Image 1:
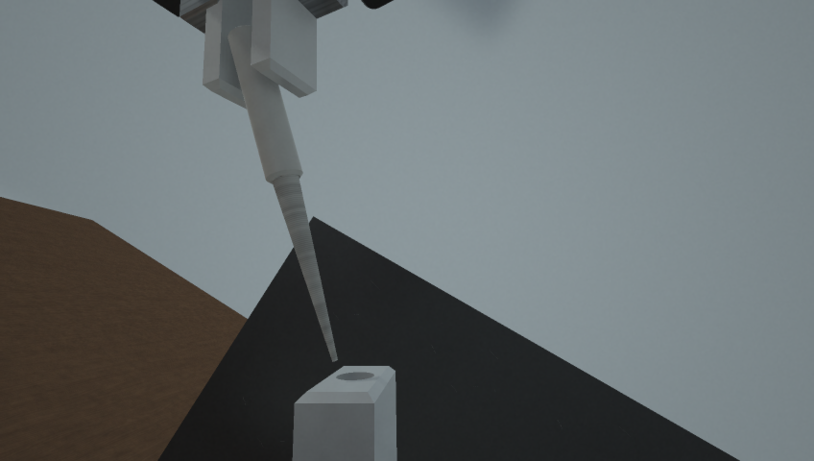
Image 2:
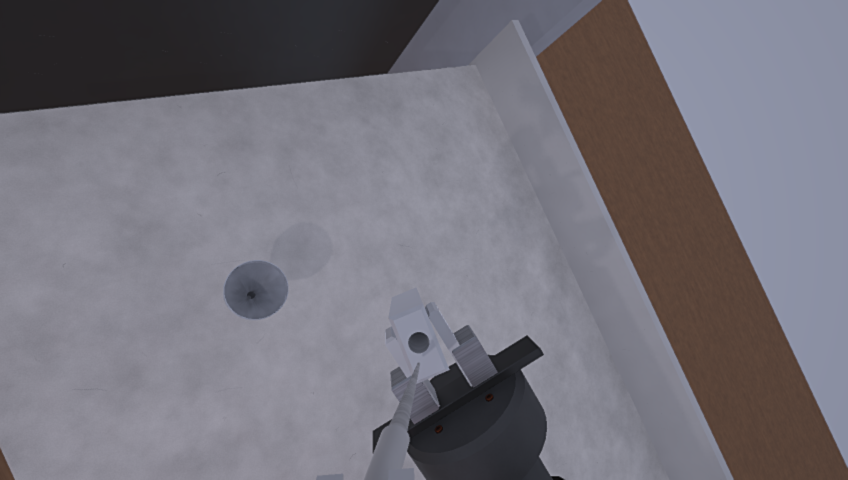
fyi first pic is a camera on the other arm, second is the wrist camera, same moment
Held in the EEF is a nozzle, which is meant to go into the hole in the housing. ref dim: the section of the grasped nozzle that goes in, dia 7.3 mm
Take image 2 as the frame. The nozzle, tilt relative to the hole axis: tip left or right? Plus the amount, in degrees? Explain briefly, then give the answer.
Tip at [418, 363]
50 mm back along its center line: [396, 434]
If it were straight, that would be at [425, 408]
The difference has a component of 33.8 px left
At about 2.87 px/mm, that's 33.8 / 2.87 = 11.8 mm
Its rear end leans asin(11.8 / 50) = 14° that way, so its tip points right
Final answer: right, 14°
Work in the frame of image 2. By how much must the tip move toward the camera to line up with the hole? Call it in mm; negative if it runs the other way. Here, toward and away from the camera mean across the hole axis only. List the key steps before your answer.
Image 2: tip at [418, 363], hole at [418, 342]
Image 1: tip at [335, 360], hole at [355, 376]
Let g be the gap along the axis, d the offset away from image 2's camera, and s the offset to the right in image 2
s ≈ -1.8 mm
In image 2 it looks 9.6 mm out along the axis: 0.25 g + 0.97 d + 0.02 s = 9.6
In image 1 it looks 4.0 mm out along the axis: 0.98 g - 0.17 d - 0.08 s = 4.0
Solving: g = 5.4 mm, d = 8.5 mm
Final answer: 8.5
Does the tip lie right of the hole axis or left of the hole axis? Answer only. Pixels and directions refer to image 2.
left
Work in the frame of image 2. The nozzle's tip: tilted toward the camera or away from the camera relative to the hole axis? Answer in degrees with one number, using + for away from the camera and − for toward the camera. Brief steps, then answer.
Tip at [418, 363]
50 mm back along its center line: [396, 434]
If it were straight, that would be at [425, 408]
The difference has a component of 21.7 px away from the camera
At about 2.86 px/mm, that's 21.7 / 2.86 = 7.6 mm
Its rear end leans asin(7.6 / 50) = 9° that way, so its tip points toward the camera
Final answer: -9
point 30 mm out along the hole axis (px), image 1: [355, 269]
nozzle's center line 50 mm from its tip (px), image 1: [286, 183]
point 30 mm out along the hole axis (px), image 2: [422, 360]
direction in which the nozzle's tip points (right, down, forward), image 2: [0.13, -0.17, 0.98]
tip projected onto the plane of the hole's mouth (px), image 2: [418, 360]
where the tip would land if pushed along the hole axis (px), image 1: [334, 382]
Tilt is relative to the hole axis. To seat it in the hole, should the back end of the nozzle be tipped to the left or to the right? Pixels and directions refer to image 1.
right
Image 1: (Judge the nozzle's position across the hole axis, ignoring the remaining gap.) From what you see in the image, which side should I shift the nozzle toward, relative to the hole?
The right
